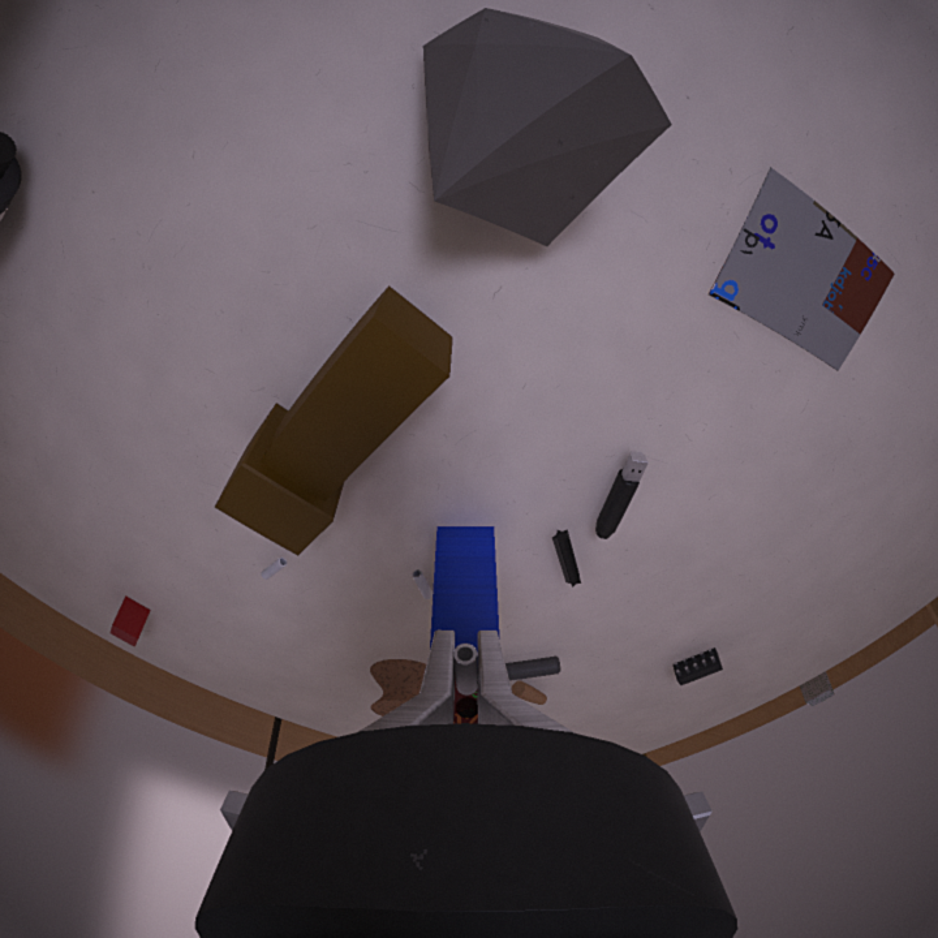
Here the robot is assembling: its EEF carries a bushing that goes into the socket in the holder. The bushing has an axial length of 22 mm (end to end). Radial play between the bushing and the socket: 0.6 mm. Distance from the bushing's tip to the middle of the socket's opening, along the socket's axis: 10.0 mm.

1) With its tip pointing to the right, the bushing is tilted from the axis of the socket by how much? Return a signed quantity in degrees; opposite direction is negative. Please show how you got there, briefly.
Tip at (467, 685)
20 mm back along its center line: (465, 657)
If it were straight, that would be at (467, 656)
The difference has a component of 1.8 px to the left
At about 3.84 px/mm, that's 1.8 / 3.84 = 0.5 mm
Its tail end leans asin(0.5 / 20) = 1° that way, so its tip points to the right
Answer: 1
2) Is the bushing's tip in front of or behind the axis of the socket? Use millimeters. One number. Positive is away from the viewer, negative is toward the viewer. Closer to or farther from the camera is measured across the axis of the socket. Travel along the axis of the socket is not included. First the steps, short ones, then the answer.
Tip at (467, 685), socket at (467, 707)
Gap along the axis ≈ 10.0 mm
Pushed straight in, it lands at (466, 697)
Its miss has a component of 10.0 px away from the viewer
Scale that way ≈ 2.87 px/mm
Offset = 10.0 / 2.87 = 3.5 mm
Answer: 3.5
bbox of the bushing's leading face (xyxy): [456, 676, 477, 694]
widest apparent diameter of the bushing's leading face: 21 px
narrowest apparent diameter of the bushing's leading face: 19 px
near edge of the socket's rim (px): (467, 718)
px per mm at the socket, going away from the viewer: 2.9
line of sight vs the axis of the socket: 20 deg
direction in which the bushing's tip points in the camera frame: [0.01, 0.75, 0.66]
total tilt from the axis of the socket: 2 deg
